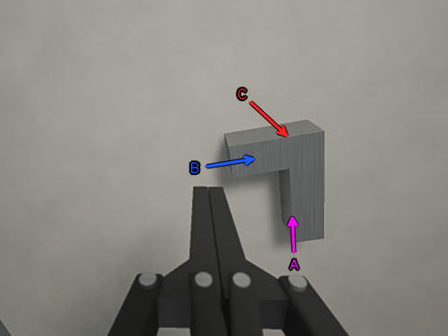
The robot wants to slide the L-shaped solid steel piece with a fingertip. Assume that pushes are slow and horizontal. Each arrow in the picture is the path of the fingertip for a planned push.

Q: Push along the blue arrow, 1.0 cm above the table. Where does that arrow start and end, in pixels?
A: From [207, 166] to [252, 159]

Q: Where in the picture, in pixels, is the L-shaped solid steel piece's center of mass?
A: [286, 172]

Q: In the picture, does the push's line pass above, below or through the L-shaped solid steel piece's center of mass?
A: Above it

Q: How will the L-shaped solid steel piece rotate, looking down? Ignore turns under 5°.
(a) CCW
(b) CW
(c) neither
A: b
